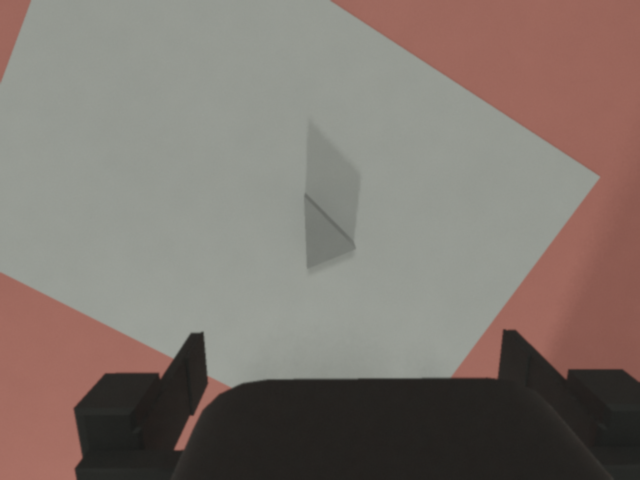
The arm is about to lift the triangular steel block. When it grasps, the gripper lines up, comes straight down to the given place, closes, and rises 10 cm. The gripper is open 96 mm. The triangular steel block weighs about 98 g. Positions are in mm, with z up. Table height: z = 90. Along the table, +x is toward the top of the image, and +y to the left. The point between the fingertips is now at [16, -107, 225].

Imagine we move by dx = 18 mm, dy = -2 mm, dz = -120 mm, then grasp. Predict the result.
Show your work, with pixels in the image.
Open fingertips: [260, 226] and [420, 224]
Their height above the table: 15 mm
Way in: clear.
The fingers overlap it by 3 mm from their tips.
Width at the pads: 24 mm
Once gripped, the pads press on it about 20° from head-on.
Weight: about 98 g
Center of mass: [322, 235], 7 mm horizontally from the middle of where it's gripped
The pads can hold that.
Answer: It's held firmly, and lifts cleanly.

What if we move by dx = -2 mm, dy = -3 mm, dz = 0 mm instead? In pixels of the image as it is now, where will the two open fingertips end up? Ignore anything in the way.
[214, 363] and [507, 361]

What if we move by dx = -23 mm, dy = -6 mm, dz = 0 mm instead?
[227, 417] and [508, 415]

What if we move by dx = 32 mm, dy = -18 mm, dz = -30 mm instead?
[269, 239] and [521, 237]

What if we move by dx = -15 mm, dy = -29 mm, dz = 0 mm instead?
[295, 397] and [581, 395]
